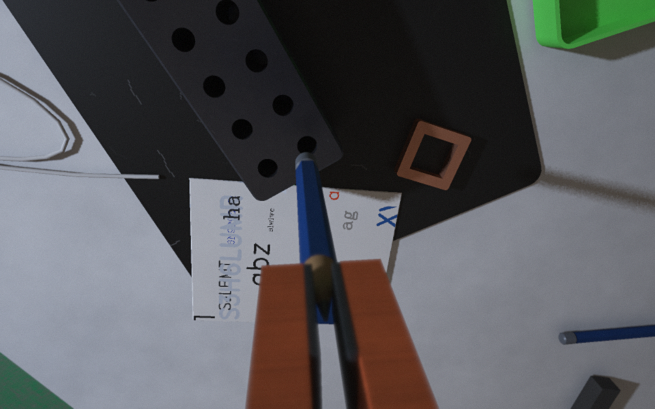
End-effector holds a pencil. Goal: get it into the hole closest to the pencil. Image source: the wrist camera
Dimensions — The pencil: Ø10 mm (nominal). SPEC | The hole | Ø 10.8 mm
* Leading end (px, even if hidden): [306, 162]
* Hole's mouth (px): [307, 145]
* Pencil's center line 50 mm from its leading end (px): [311, 206]
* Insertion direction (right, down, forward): [-0.08, -0.40, 0.91]
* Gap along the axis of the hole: 32 mm
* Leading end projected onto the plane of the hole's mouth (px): [303, 143]
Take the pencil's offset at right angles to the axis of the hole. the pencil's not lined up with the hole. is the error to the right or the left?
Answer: to the left
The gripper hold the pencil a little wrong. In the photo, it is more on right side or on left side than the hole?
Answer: Left side
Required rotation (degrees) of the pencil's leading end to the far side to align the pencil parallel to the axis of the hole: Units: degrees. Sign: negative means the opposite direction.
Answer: 0
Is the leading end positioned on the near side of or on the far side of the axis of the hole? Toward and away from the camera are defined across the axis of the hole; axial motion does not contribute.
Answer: Near side
